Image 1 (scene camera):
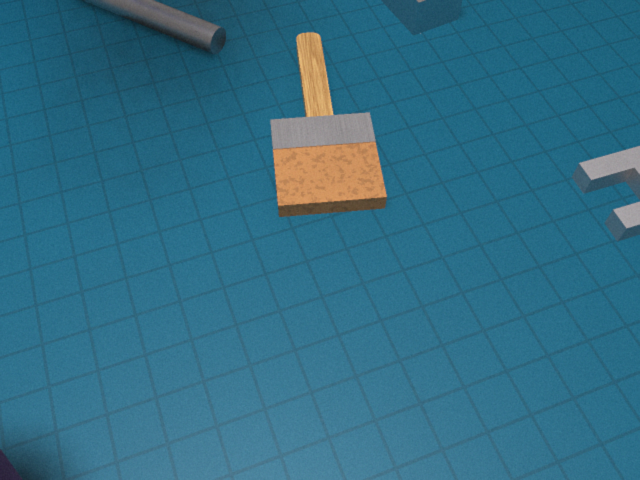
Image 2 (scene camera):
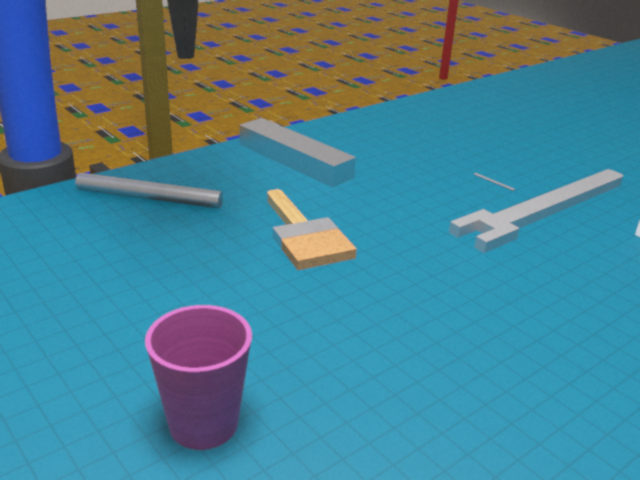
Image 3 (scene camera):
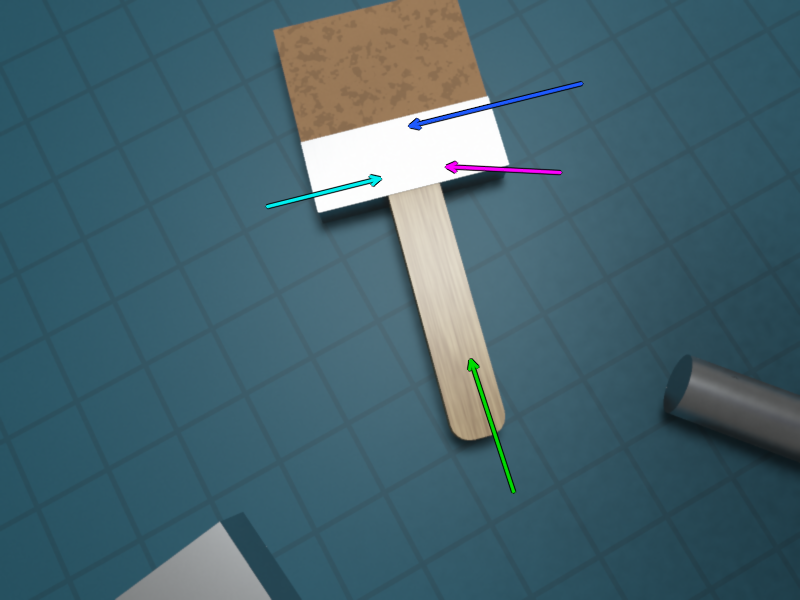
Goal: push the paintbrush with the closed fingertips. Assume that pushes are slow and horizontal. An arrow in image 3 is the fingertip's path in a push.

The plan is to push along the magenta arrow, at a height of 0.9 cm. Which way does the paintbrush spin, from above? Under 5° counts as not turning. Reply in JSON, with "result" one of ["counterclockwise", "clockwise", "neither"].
{"result": "neither"}
